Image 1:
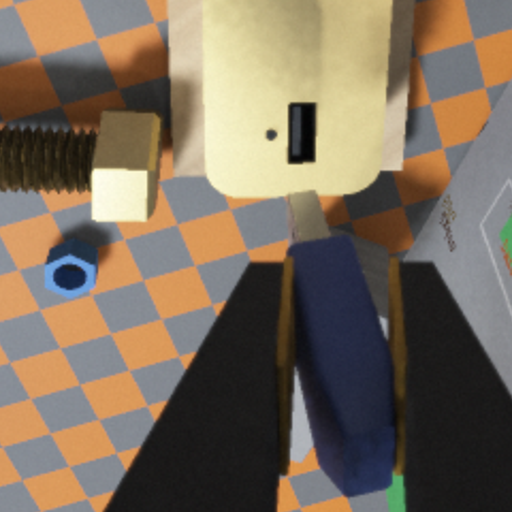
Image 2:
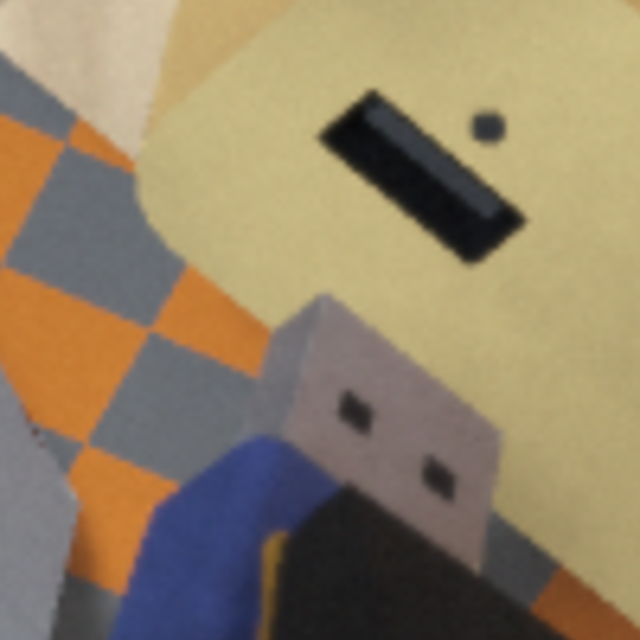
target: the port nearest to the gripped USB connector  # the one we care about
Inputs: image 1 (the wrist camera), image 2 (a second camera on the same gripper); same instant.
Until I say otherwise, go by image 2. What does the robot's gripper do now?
Tilt the gripped USB connector's tail end 7° to the right and 5° toward the viewer, pivoting on its tip. Turn it 2° clockwise, as seen from its tail end. Shift the gripped USB connector 1 mm to the right and 2 mm away from the viewer. Then slide it straight in.

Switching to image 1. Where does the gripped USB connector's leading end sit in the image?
(301, 221)

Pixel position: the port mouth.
(302, 133)

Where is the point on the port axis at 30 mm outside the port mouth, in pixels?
(313, 261)

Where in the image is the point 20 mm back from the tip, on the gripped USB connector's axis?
(331, 328)

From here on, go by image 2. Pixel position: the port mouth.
(422, 179)

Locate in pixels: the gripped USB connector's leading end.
(388, 381)

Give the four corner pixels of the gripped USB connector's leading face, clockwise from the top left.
(269, 330), (326, 286), (508, 432), (448, 473)

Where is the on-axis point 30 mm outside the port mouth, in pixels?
(391, 572)

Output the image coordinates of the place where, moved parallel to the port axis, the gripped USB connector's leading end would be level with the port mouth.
(409, 146)

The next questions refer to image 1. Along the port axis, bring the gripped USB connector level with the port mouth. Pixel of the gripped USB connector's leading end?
(295, 143)
